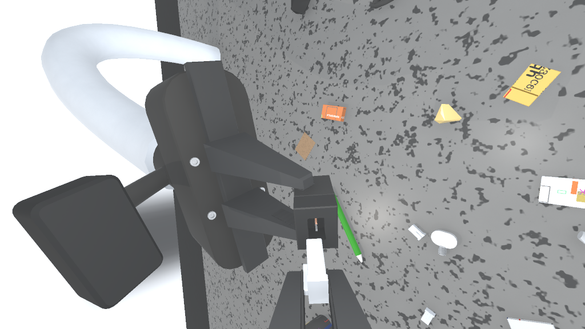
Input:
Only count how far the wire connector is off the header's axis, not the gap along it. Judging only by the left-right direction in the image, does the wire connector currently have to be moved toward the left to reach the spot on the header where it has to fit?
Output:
No

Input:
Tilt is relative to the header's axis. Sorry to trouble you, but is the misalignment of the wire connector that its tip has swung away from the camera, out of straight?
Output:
No

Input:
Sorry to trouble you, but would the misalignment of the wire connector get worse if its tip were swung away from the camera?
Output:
No

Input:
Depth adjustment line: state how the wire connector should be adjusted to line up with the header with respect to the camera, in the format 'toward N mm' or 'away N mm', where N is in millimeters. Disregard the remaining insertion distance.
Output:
toward 7 mm

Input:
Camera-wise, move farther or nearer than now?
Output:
Nearer
